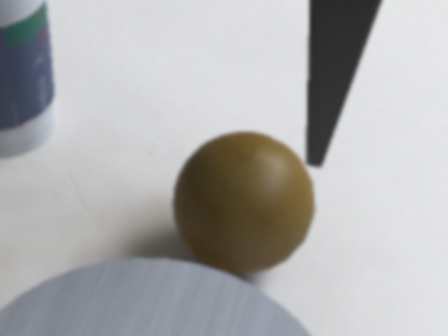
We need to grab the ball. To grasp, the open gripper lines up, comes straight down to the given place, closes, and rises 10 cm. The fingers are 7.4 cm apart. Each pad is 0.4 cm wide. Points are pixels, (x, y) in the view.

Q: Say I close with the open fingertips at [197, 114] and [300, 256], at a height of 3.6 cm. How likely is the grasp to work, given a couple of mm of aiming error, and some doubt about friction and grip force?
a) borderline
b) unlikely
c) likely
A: a
